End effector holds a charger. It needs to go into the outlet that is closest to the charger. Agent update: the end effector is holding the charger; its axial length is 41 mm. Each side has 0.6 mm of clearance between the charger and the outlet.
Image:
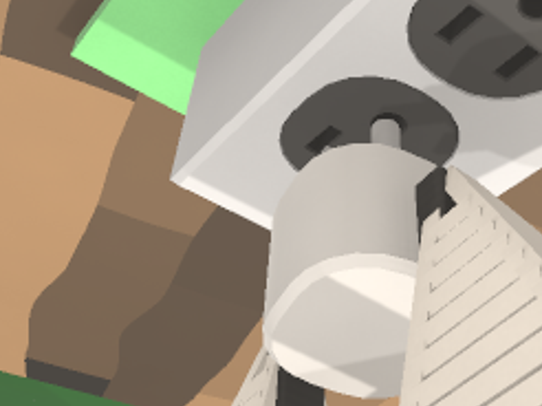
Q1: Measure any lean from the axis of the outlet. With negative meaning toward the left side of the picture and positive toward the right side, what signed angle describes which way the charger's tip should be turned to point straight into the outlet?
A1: +3°

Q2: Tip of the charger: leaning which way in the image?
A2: Left

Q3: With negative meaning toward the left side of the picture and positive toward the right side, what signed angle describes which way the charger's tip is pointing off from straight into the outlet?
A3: -3°

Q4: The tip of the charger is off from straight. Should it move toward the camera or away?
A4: toward

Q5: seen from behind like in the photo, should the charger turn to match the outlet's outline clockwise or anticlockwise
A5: clockwise

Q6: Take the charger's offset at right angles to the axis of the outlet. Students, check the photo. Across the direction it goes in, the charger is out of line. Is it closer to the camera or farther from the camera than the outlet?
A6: Closer

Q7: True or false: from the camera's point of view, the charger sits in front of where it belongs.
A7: True

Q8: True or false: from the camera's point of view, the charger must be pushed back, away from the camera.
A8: True
